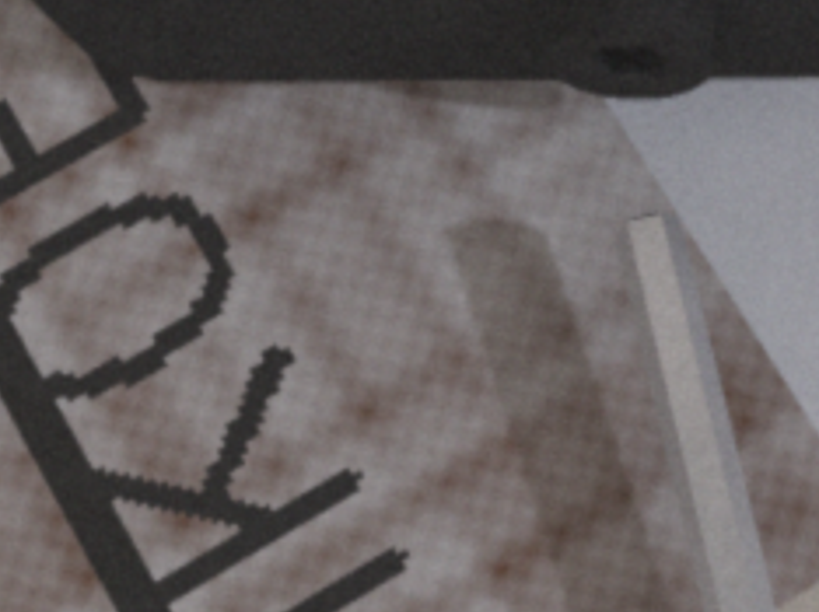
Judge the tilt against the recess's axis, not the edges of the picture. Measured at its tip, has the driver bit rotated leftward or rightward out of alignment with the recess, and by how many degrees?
Leftward, 14°
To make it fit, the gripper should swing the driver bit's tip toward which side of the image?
Right
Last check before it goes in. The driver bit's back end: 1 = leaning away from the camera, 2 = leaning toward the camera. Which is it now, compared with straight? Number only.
1
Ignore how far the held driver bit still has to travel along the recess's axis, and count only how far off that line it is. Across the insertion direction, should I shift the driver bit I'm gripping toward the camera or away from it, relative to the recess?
I should shift it toward the camera.
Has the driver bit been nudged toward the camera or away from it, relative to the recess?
Away from it
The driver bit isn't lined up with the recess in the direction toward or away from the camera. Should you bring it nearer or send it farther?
Nearer
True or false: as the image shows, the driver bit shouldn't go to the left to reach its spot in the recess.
False
